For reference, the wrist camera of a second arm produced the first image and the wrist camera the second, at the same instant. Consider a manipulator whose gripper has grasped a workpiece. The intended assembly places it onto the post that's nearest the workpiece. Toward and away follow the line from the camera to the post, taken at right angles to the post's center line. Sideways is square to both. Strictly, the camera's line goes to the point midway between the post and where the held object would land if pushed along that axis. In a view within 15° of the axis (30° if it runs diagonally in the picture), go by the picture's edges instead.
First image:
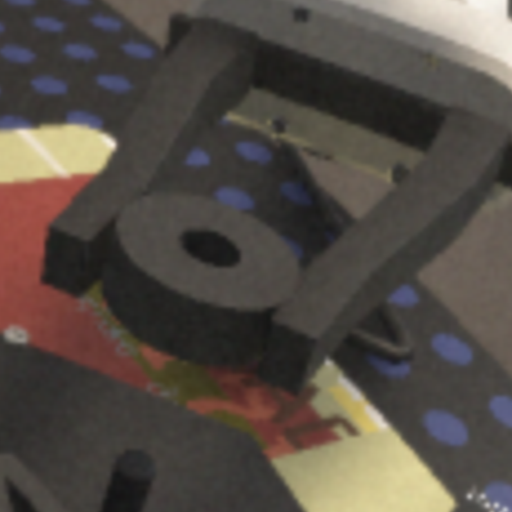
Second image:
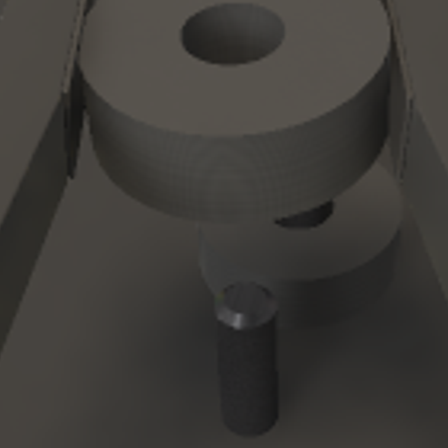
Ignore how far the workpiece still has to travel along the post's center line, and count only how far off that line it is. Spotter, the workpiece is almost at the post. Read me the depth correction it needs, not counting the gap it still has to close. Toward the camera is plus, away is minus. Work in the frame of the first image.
+3 mm
